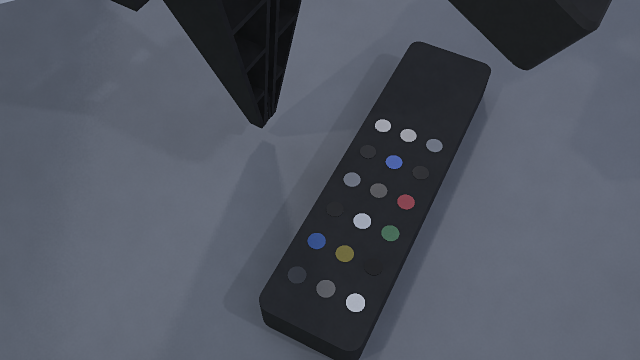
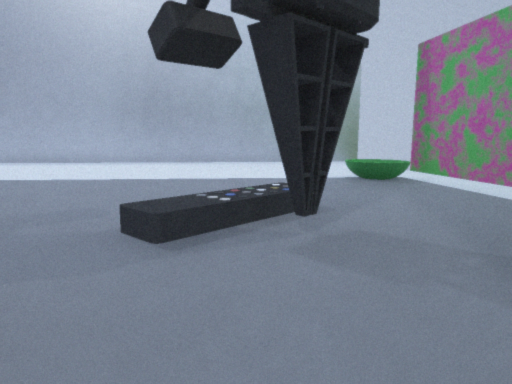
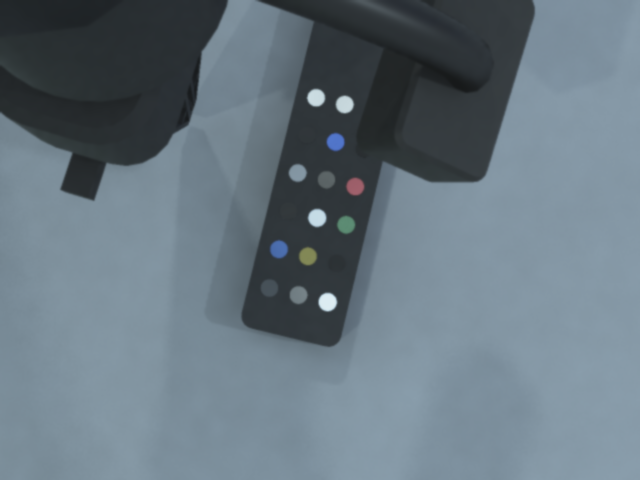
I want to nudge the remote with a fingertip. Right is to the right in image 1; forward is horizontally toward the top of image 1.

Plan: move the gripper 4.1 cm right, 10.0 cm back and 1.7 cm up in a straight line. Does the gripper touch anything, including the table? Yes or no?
No
